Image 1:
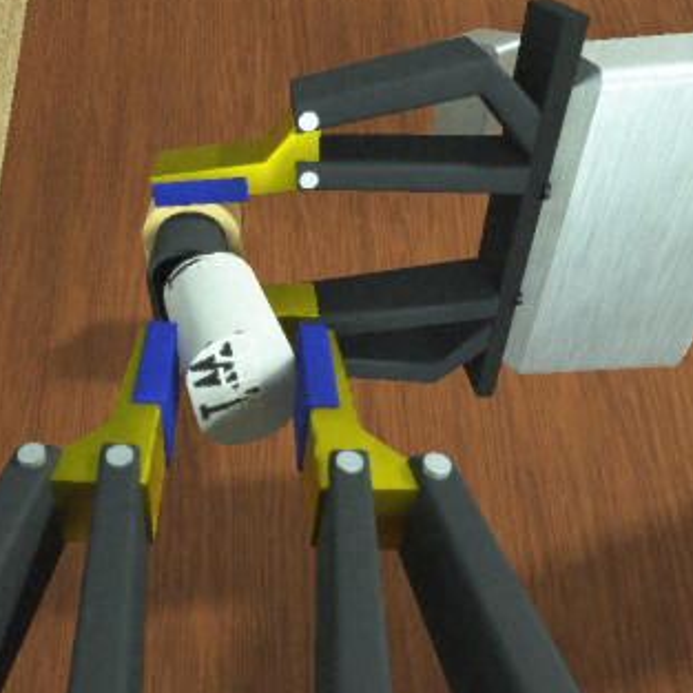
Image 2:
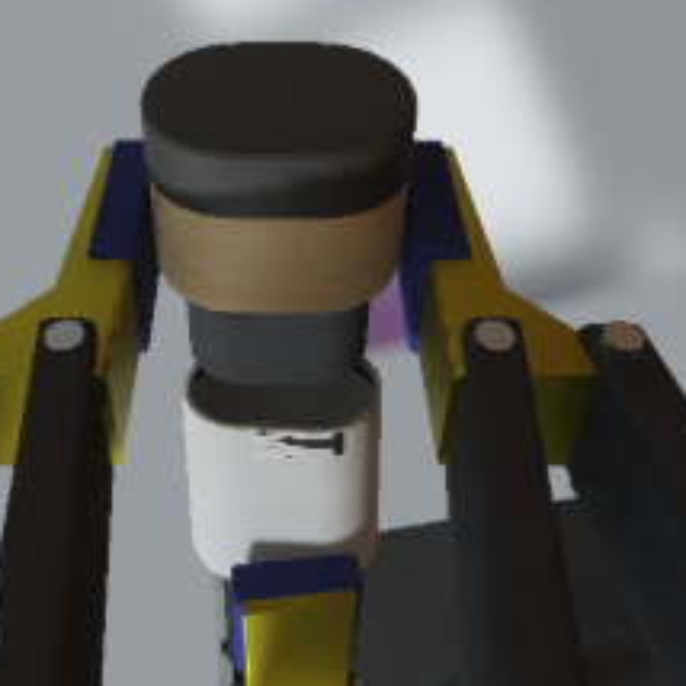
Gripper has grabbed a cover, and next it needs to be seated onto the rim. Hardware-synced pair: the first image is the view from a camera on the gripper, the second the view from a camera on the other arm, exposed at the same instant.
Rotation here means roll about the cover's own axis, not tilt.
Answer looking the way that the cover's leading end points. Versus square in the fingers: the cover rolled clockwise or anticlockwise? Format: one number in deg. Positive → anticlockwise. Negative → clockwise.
10.4
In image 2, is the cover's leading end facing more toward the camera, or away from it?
Toward
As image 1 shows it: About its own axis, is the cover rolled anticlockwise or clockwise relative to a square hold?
Anticlockwise
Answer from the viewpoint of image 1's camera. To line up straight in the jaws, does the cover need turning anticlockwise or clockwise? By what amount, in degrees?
10.4° clockwise
